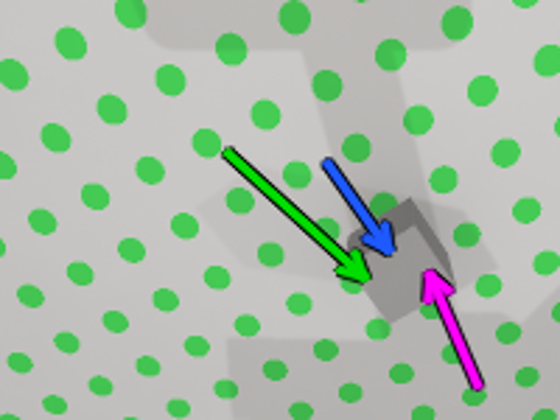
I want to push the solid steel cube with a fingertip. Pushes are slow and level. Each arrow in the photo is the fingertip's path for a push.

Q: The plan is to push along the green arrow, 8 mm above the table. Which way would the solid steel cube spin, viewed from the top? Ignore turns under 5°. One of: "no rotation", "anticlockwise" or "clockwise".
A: anticlockwise
